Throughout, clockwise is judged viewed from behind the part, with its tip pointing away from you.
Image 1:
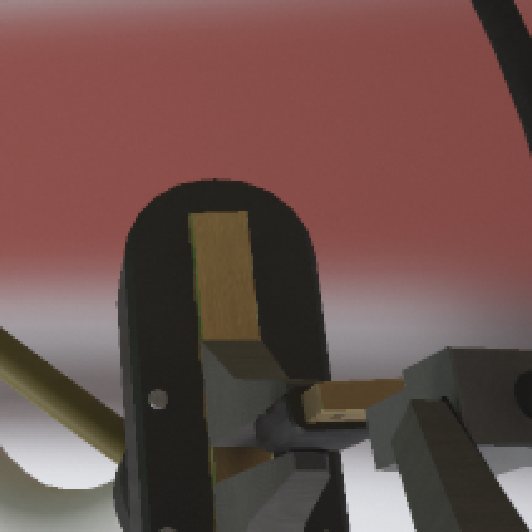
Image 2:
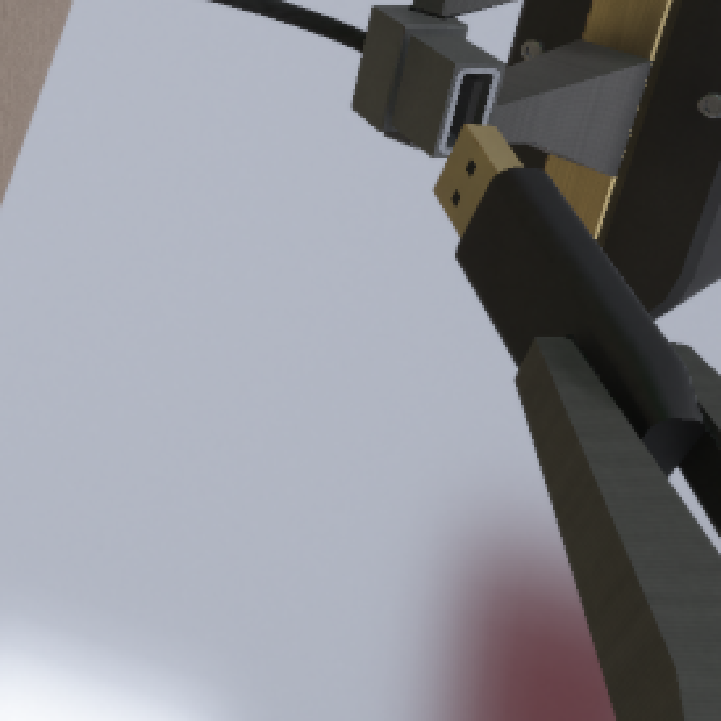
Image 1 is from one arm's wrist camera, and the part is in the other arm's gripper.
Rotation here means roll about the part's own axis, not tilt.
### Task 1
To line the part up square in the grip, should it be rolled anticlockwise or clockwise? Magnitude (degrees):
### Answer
Anticlockwise, 2.9°
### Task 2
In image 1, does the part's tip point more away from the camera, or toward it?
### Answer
Toward
